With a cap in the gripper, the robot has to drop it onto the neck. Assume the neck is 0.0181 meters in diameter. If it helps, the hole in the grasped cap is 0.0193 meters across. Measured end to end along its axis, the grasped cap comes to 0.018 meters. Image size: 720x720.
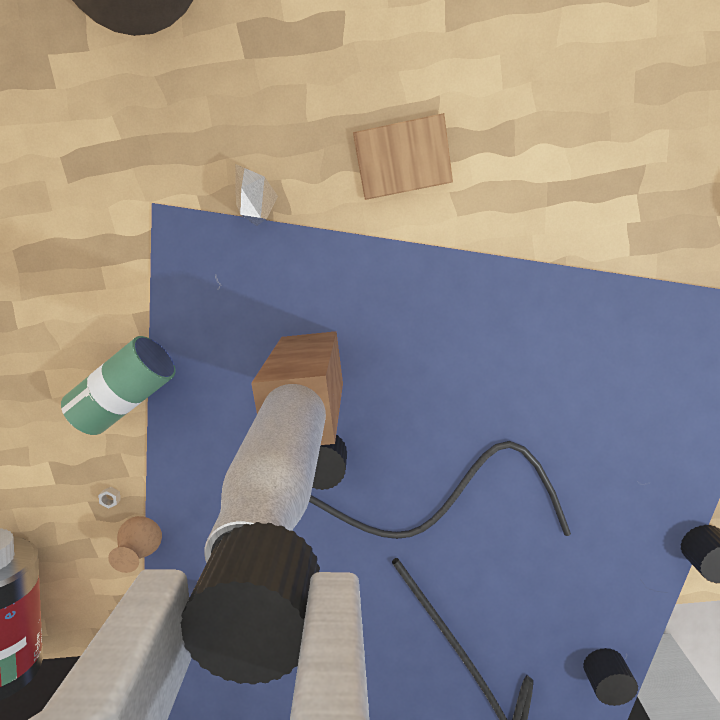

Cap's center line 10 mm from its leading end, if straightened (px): (255, 603)
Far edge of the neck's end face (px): (234, 587)
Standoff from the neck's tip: 0.0005 m
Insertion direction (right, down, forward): [0.01, -0.30, 0.96]
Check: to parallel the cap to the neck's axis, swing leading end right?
No
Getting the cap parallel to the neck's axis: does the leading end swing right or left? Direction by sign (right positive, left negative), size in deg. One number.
-2
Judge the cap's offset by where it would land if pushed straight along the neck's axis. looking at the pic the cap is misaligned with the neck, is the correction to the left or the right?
to the left
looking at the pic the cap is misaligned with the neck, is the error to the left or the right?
to the right
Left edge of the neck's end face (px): (204, 545)
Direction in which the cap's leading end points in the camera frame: [0.04, -0.30, 0.95]
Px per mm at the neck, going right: 4.4
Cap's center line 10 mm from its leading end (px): (254, 603)
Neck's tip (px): (243, 556)
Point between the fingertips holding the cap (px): (251, 614)
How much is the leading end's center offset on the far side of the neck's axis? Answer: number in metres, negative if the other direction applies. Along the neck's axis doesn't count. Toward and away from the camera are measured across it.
0.0013
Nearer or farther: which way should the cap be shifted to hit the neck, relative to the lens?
Nearer
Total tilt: 2°
